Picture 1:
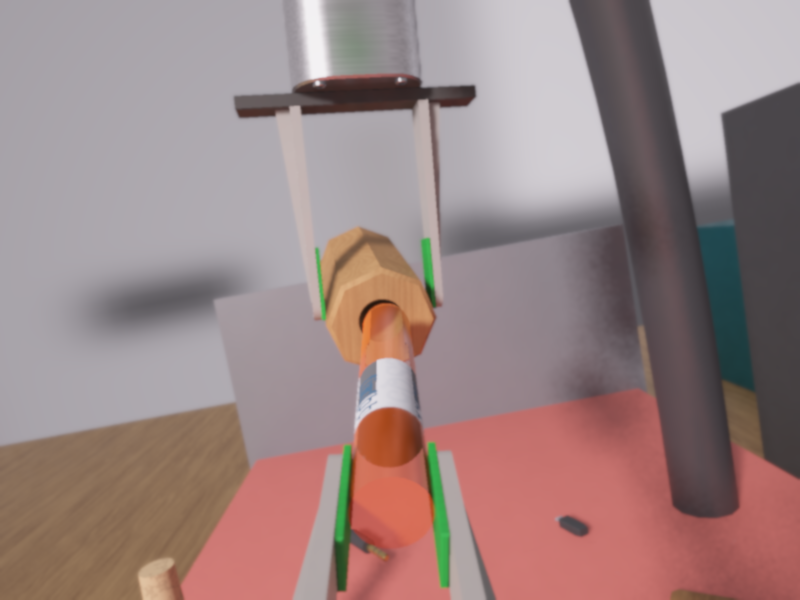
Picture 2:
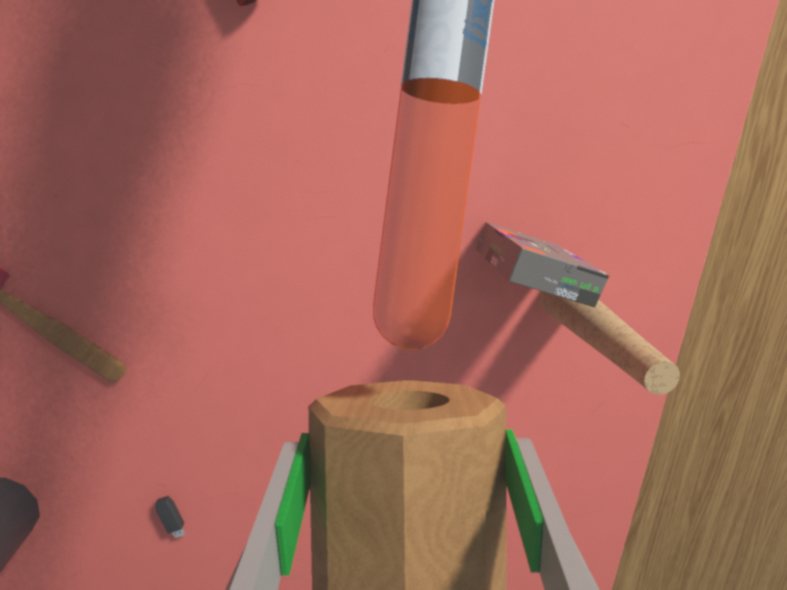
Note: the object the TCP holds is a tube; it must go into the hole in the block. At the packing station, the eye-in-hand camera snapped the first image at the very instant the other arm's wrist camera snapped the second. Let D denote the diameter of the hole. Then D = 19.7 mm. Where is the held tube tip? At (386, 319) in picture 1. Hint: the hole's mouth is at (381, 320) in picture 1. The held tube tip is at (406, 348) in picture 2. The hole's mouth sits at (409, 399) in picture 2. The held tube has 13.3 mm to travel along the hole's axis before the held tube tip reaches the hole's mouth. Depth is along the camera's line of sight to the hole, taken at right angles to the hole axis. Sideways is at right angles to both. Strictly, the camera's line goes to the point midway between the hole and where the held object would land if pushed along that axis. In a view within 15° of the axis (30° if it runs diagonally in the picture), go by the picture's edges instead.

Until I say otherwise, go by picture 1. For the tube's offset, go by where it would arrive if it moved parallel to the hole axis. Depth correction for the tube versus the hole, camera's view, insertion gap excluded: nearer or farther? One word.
farther
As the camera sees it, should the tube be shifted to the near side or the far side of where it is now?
the far side
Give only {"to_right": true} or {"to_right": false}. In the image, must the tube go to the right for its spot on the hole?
{"to_right": false}
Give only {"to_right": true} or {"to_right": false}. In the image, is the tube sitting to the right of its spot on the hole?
{"to_right": true}
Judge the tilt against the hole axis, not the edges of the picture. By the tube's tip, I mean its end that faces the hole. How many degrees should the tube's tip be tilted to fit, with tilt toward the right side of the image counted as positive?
-7.6°
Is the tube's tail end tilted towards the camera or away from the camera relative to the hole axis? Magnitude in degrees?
3.1° towards
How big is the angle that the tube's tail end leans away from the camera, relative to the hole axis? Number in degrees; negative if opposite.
-3.1
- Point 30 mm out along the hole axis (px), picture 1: (392, 347)
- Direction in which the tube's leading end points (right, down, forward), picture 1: [-0.03, -0.32, 0.95]
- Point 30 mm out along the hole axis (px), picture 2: (407, 275)
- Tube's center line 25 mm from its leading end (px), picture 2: (420, 240)
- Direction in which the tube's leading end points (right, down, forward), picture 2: [-0.13, 0.99, 0.06]
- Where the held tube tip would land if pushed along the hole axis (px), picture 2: (407, 405)
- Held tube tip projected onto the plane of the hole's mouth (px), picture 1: (381, 308)
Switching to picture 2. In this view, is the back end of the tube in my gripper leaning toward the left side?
No
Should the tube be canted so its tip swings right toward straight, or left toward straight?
Right
